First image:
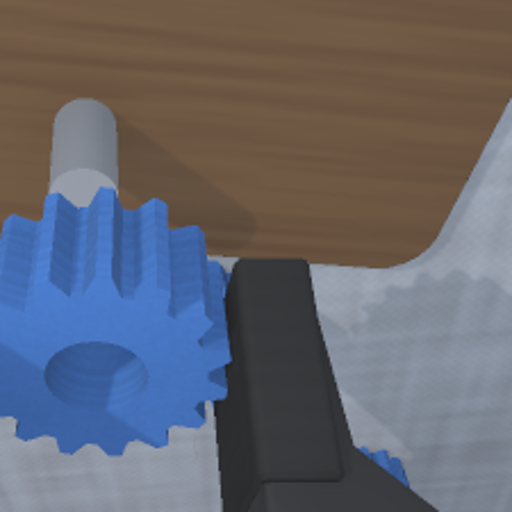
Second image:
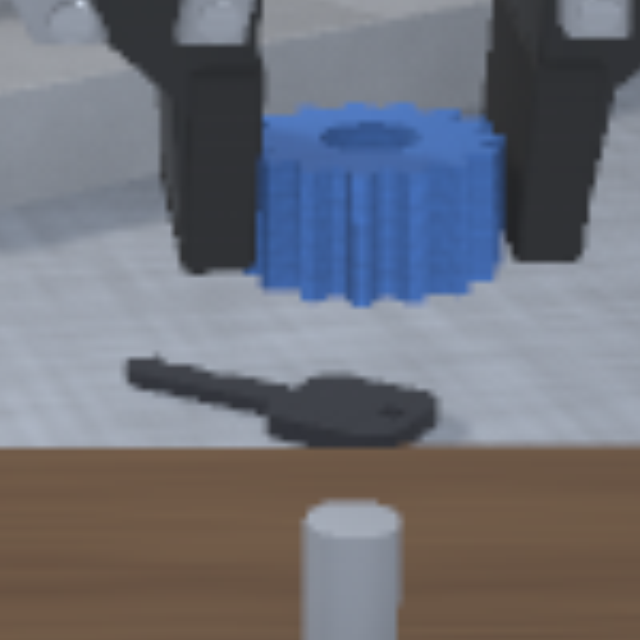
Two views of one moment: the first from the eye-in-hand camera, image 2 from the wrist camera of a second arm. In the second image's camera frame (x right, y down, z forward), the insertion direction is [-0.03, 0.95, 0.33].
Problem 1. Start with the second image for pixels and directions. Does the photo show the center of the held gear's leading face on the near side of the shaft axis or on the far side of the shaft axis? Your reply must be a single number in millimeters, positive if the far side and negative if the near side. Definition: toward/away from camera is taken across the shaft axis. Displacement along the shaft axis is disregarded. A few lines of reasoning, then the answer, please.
The second image: leading end at (371, 263), shaft at (353, 519)
The first image: leading end at (100, 288), shaft at (83, 198)
Let g be the gap along the axis, d the offset away from the second image's camera, and s the offset to the right in the second image
s ≈ 1.2 mm
In the second image it looks 28.6 mm out along the axis: 0.92 g + 0.39 d = 28.6
In the first image it looks 10.7 mm out along the axis: 0.58 g - 0.81 d + 0.13 s = 10.7
Solving: g = 28.1 mm, d = 7.1 mm
Answer: 7.1
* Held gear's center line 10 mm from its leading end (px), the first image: (97, 347)
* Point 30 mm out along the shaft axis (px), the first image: (80, 337)
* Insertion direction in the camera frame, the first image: [0.00, -0.72, 0.69]
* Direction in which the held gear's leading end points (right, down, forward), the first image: [0.03, -0.73, 0.69]
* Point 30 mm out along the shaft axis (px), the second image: (360, 266)
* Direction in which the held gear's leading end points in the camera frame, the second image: [0.00, 0.94, 0.33]
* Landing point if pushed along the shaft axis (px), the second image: (364, 495)
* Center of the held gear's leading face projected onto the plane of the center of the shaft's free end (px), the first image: (99, 160)
